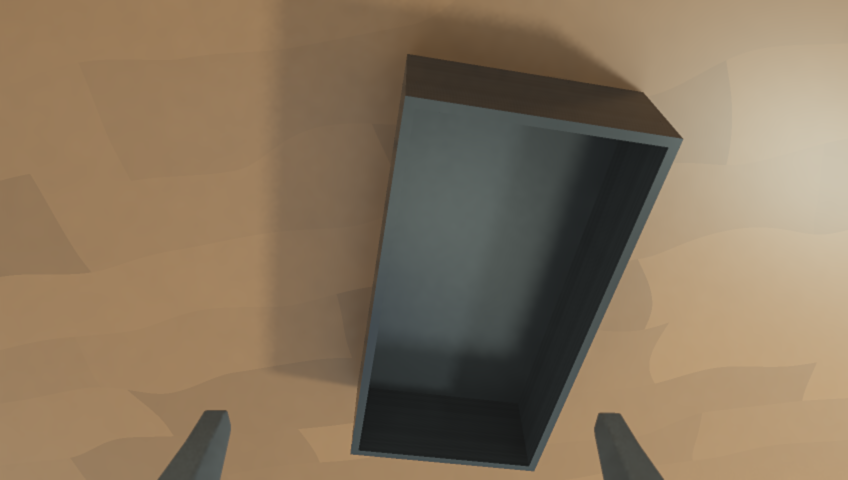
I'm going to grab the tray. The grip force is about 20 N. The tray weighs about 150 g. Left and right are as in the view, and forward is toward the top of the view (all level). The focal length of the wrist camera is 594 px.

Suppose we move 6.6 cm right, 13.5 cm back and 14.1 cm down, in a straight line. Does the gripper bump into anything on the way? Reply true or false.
false

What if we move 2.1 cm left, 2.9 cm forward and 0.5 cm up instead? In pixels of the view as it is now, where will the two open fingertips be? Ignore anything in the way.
(60, 327) and (506, 331)

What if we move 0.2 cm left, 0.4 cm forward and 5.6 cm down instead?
(274, 242) and (542, 245)

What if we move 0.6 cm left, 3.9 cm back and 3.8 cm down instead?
(267, 397) and (519, 399)
